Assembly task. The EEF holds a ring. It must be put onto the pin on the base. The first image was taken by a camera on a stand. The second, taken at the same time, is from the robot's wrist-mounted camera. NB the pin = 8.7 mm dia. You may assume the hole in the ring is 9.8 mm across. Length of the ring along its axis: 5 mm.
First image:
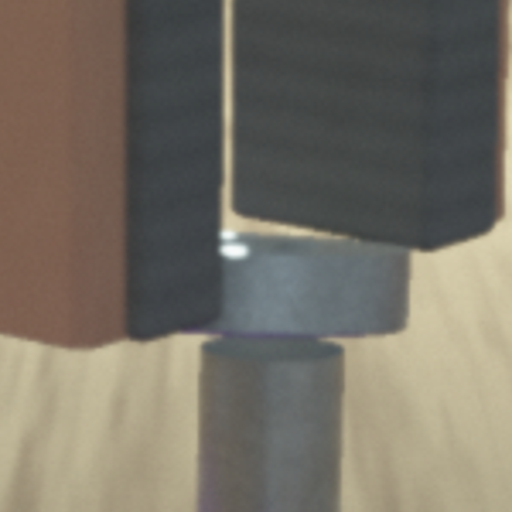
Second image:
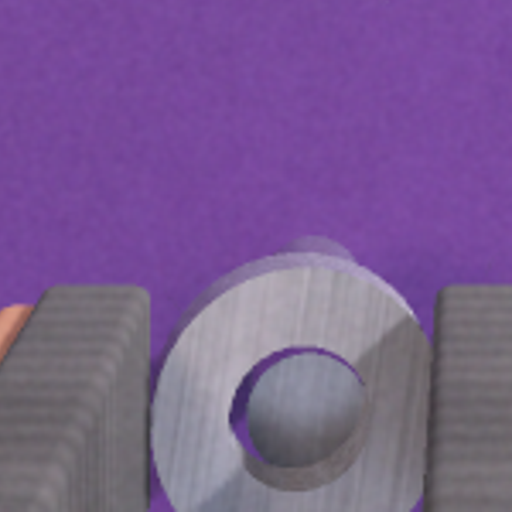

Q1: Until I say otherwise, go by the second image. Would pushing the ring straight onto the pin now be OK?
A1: Not yet. Swing the ring's tail end 5° left and 3° away from the camera, pivoting on its leading end. Move the ring 1.0 mm right and 1.8 mm away from the camera. Then guide it straight on.
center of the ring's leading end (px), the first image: [240, 322]
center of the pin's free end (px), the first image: [272, 347]
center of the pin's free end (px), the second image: [307, 415]
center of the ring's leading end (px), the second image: [295, 397]
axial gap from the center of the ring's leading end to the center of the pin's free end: 1.4 mm
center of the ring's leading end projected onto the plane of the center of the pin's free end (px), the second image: [295, 390]
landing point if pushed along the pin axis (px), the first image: [239, 345]
